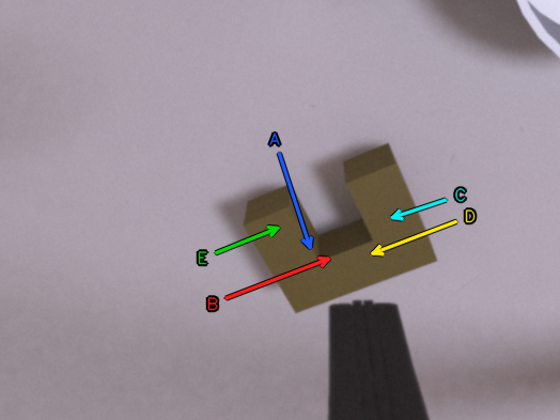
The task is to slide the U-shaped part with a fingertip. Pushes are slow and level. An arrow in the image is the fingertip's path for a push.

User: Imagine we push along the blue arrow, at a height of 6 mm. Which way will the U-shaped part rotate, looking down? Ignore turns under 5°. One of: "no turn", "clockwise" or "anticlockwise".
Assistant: anticlockwise
